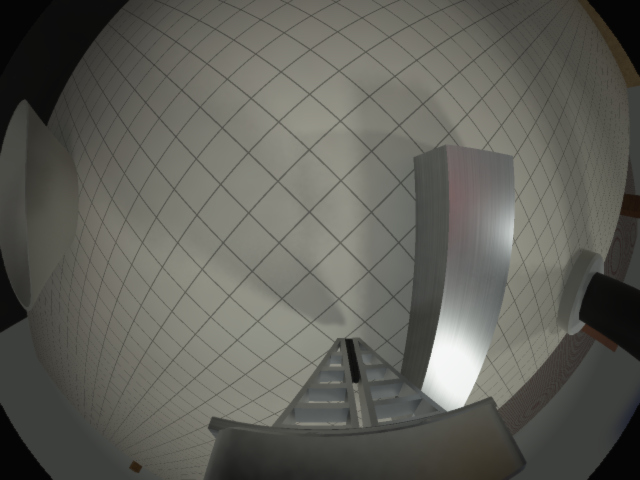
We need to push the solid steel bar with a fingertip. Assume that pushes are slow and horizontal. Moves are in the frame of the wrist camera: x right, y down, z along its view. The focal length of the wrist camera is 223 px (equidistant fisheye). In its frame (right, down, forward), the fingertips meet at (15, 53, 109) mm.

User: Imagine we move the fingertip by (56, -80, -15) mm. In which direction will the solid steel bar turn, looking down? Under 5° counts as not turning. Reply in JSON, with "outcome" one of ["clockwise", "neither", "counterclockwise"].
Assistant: {"outcome": "clockwise"}

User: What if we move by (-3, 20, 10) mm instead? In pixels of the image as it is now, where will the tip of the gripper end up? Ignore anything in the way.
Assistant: (339, 363)
